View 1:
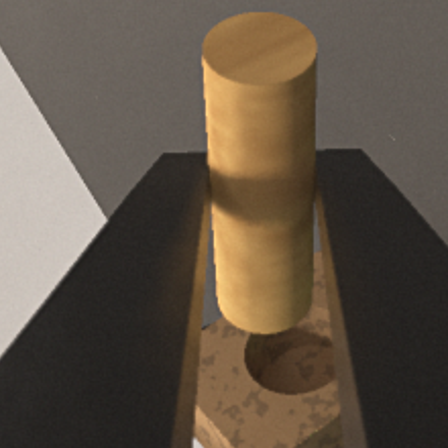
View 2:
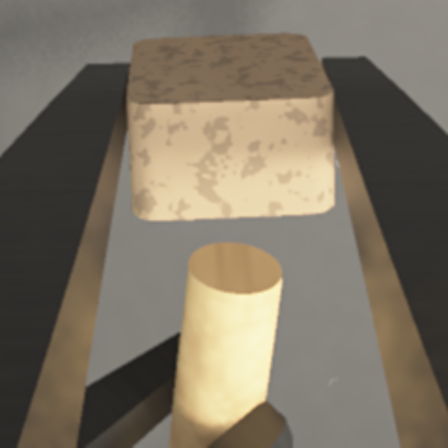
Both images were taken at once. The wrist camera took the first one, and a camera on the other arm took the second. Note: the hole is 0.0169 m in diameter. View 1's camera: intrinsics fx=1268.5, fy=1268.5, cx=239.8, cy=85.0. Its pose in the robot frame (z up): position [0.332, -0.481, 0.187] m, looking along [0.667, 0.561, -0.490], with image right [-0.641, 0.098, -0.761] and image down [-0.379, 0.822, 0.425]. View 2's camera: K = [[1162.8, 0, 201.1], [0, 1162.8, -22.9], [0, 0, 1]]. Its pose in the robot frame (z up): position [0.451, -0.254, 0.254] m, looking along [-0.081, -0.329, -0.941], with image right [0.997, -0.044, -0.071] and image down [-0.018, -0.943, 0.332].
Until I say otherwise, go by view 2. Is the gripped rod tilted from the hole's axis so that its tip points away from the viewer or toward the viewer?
toward
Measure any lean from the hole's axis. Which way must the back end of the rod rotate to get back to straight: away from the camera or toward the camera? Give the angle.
Toward the camera, 7.0°
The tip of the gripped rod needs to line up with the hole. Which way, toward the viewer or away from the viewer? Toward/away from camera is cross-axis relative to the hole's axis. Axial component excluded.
away
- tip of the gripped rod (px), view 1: (265, 295)
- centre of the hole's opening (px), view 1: (297, 348)
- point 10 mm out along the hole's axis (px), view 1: (286, 306)
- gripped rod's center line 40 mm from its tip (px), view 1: (260, 90)
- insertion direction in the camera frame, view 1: [0.20, 0.75, 0.62]
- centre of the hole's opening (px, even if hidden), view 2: (227, 170)
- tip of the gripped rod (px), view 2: (235, 267)
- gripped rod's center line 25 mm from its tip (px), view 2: (218, 407)
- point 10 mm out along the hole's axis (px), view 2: (229, 233)
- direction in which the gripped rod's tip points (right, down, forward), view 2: [0.10, -0.95, -0.31]
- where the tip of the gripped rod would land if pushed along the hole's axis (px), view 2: (232, 176)
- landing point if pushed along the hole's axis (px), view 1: (283, 355)
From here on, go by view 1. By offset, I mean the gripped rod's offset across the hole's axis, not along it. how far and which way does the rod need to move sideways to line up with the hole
2 mm right
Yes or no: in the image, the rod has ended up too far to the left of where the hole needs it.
Yes
